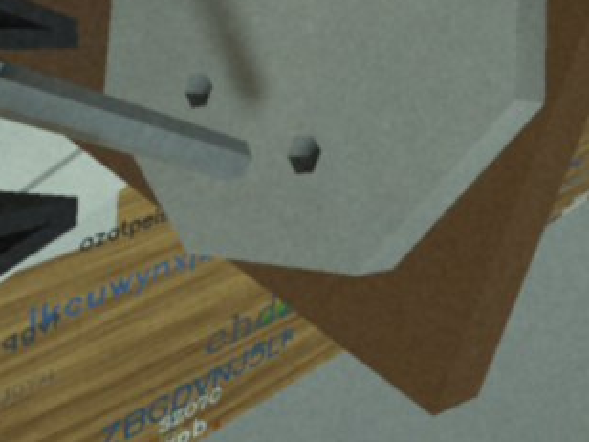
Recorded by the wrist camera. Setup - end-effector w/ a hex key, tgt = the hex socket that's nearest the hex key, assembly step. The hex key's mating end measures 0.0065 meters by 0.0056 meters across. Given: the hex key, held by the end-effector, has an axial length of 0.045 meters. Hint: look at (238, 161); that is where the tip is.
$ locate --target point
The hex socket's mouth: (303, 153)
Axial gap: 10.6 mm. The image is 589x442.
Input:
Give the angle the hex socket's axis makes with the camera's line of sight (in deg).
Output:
42°

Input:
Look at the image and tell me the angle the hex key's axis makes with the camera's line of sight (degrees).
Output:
49°

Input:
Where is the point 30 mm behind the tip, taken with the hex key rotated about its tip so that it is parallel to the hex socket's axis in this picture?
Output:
(54, 160)

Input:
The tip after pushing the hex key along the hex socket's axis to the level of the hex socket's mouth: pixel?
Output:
(287, 161)

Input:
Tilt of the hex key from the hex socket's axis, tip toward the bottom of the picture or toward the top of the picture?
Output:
Down

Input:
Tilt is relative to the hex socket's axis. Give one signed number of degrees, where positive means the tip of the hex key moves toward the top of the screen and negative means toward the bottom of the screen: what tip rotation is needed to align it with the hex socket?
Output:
13

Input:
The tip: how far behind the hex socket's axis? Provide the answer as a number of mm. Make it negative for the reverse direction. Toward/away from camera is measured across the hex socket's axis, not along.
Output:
3.4

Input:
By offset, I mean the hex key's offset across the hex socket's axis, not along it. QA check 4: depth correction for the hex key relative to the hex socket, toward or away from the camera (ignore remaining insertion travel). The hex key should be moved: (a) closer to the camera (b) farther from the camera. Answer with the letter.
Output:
a

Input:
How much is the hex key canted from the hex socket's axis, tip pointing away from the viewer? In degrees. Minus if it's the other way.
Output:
-2
